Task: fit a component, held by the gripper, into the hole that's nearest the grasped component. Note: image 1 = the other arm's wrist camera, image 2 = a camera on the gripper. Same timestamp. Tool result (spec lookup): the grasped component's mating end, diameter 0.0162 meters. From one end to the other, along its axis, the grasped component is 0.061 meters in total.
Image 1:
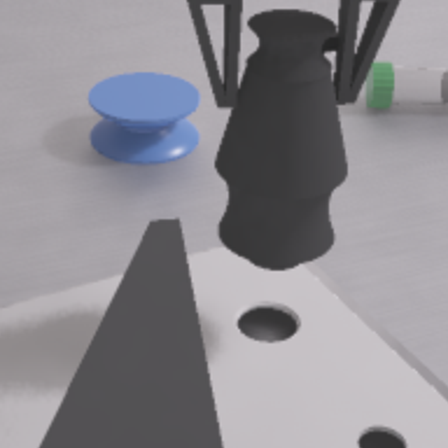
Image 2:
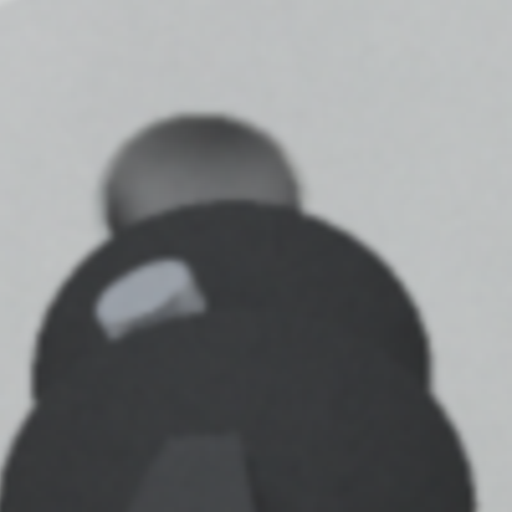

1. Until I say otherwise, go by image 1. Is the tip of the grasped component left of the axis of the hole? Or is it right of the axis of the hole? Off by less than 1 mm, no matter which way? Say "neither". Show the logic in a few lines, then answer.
Tip at (274, 253), hole at (267, 321)
Gap along the axis ≈ 23.5 mm
Pushed straight in, it lands at (269, 326)
Its miss has a component of 1.9 px right
Scale that way ≈ 3.72 px/mm
Offset = 1.9 / 3.72 = 0.5 mm
So: neither
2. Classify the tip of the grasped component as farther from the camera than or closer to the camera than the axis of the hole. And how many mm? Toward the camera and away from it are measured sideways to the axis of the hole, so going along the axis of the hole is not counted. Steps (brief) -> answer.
Image 1: tip at (274, 253), hole at (267, 321)
Image 2: tip at (231, 342), hole at (202, 212)
Let g be the gap along the axis, d the offset away from image 1's camera, and s the offset to the right in image 1
s ≈ 0.5 mm
In image 1 it looks 17.4 mm out along the axis: 0.79 g + 0.61 d = 17.4
In image 2 it looks 2.1 mm across the axis (right is positive): -0.99 d + 0.16 s = 2.1
Solving: g = 23.6 mm, d = -2.0 mm
So: 2.0 mm closer
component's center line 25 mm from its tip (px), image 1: (281, 167)
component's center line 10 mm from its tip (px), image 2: (234, 408)
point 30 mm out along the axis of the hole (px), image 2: (204, 387)
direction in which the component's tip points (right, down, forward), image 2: [-0.06, -0.53, 0.85]
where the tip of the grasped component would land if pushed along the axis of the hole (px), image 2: (227, 210)
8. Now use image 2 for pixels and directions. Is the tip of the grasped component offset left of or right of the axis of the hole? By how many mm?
2.1 mm right
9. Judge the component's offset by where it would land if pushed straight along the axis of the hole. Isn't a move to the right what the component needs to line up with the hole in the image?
No
